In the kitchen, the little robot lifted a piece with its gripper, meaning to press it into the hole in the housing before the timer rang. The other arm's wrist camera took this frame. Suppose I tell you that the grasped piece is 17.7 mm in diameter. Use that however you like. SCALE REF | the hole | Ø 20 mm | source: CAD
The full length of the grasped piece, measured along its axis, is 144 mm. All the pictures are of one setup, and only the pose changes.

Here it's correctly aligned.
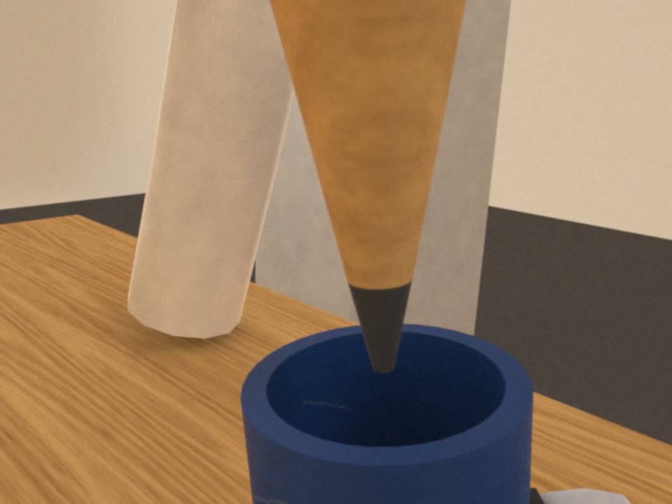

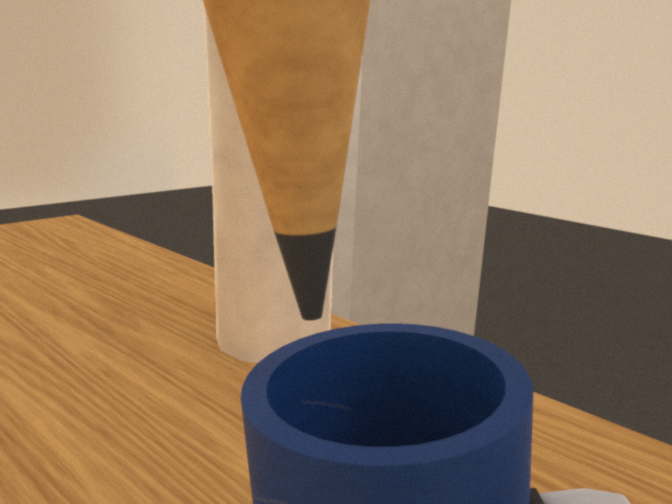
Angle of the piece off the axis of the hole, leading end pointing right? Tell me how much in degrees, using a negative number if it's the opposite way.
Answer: 0
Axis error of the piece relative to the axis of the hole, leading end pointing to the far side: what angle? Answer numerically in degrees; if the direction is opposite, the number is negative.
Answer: 0
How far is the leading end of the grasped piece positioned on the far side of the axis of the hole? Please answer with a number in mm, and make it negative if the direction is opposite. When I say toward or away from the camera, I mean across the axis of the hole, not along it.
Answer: 3
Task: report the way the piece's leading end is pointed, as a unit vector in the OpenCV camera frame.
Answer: [0.06, 0.96, 0.28]

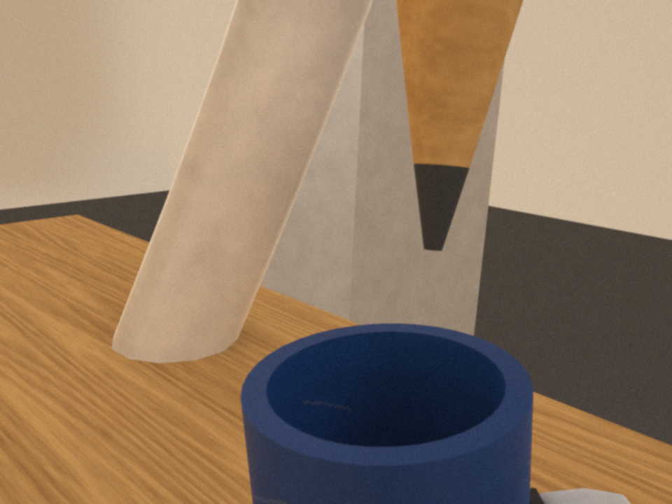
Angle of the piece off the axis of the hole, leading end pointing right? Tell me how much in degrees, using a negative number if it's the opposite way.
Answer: -7
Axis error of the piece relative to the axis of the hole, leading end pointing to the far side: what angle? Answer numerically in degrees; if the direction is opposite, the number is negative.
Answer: -11
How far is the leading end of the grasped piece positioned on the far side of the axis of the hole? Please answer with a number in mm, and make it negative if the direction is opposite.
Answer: 11
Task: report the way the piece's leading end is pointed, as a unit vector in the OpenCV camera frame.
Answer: [-0.08, 0.99, 0.11]

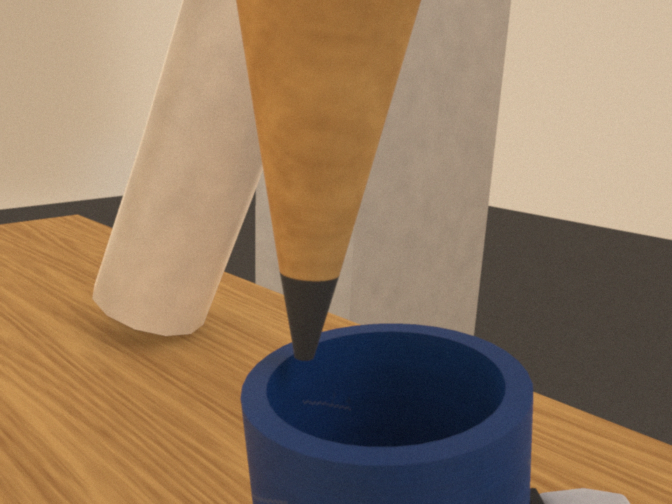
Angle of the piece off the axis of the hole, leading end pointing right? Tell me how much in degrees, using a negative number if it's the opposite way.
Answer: -8
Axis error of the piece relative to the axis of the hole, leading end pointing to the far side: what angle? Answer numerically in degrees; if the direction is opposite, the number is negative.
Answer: -2
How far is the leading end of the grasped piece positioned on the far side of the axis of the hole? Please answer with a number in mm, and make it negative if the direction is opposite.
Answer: 4
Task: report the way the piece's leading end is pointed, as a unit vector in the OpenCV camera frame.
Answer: [-0.07, 0.96, 0.25]

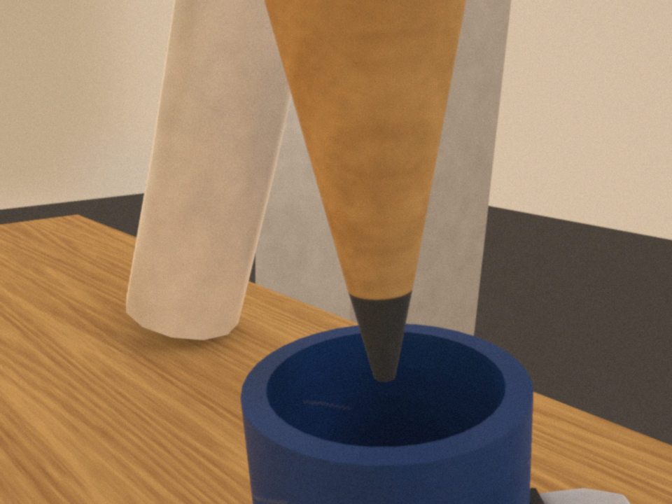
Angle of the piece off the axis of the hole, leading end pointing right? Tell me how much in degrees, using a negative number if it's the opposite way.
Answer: 0
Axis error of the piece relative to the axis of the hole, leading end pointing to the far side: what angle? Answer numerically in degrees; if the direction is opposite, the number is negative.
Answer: 0
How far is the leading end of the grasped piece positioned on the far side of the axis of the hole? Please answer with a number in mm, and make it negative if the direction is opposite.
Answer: 0
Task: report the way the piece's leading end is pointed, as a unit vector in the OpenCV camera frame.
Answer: [0.07, 0.96, 0.29]

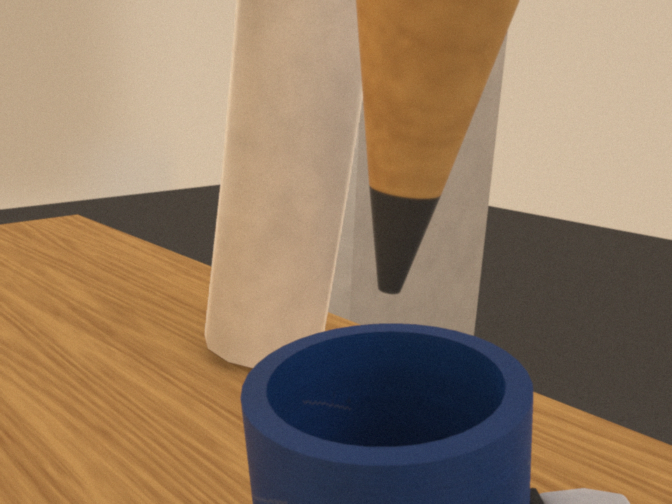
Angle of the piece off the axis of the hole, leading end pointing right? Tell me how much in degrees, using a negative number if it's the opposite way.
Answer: -10
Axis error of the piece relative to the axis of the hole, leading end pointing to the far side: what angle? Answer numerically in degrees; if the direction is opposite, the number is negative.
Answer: 3
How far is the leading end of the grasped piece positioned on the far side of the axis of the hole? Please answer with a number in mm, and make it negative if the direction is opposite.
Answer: -2
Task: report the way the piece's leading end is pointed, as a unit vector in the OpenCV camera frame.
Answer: [-0.11, 0.93, 0.34]

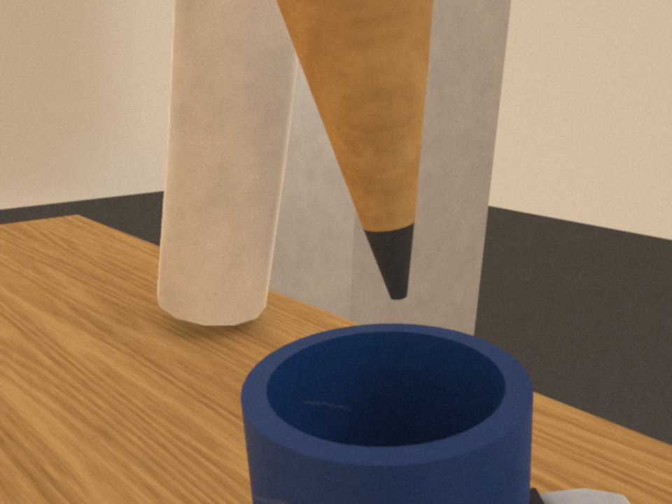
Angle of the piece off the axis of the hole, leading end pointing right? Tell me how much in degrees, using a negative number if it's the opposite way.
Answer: 6
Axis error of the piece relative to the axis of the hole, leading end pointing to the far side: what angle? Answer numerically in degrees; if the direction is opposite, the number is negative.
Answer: 2
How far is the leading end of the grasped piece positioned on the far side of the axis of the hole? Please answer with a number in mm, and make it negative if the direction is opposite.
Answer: 14
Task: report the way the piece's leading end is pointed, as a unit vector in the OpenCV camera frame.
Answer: [0.16, 0.94, 0.31]

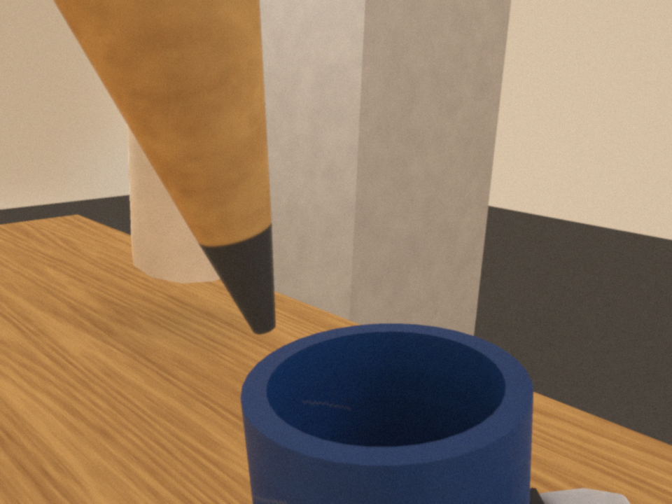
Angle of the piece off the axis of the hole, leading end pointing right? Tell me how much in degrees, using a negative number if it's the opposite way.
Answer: 9
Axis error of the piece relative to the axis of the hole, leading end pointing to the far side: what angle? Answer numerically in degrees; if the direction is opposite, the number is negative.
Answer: 7
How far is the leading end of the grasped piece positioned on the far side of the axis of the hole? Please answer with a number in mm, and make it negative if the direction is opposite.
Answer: -5
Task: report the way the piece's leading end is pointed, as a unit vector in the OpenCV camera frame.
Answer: [0.21, 0.89, 0.40]
